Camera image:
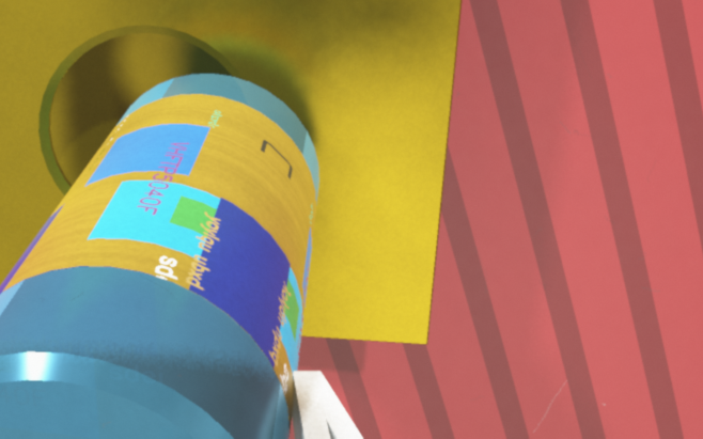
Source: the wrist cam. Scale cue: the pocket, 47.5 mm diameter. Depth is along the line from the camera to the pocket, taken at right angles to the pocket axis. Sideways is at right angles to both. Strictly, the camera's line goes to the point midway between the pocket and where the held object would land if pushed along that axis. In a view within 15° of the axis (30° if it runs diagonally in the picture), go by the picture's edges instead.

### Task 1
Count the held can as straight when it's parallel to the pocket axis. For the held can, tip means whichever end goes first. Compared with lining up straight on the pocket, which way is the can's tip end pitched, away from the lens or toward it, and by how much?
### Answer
Toward the lens, 6°

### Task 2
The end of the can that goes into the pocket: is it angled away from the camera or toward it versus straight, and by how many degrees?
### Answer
Toward the camera, 6°

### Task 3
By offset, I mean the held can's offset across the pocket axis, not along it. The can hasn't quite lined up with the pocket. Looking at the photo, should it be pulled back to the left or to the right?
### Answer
It should be pulled back to the left.

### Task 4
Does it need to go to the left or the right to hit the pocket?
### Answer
left

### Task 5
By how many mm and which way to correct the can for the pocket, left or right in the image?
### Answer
16 mm left
